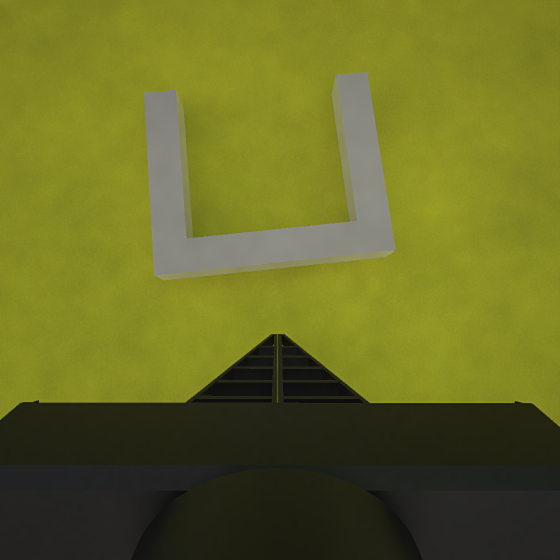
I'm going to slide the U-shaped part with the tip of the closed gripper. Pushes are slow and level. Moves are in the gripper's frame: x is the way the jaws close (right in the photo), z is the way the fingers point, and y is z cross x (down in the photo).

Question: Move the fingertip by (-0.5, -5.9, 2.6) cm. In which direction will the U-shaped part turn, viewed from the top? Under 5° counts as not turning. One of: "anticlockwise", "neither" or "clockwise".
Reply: neither
